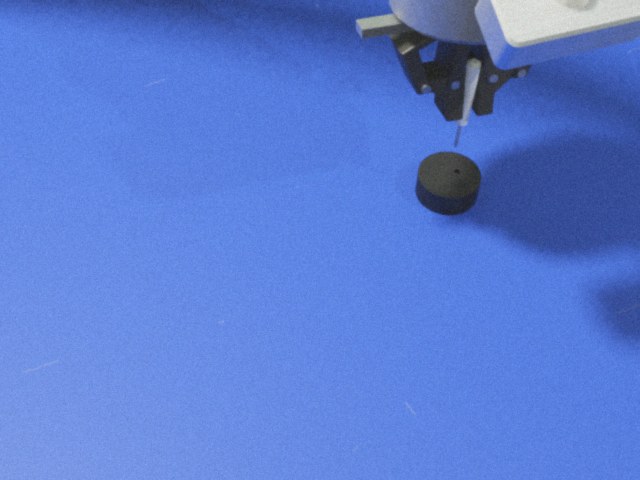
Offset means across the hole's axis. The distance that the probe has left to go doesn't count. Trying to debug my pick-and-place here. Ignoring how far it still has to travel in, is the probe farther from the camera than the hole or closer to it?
Closer
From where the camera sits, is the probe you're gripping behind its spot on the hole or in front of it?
In front
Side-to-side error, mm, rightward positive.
-3 mm
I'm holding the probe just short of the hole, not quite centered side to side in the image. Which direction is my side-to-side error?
Leftward.
